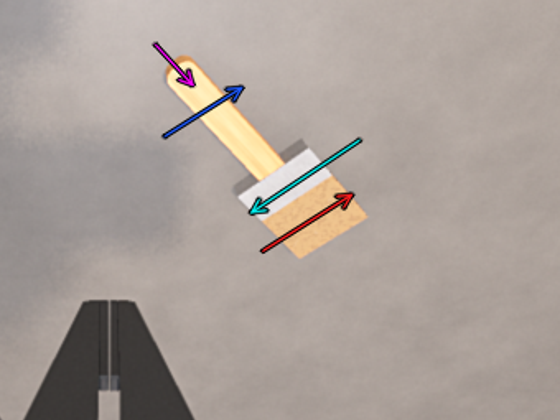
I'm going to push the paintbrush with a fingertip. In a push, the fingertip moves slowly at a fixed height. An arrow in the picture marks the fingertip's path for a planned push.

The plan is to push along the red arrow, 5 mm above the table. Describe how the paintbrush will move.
It slides, and turns counterclockwise by about 35° (seen from above).
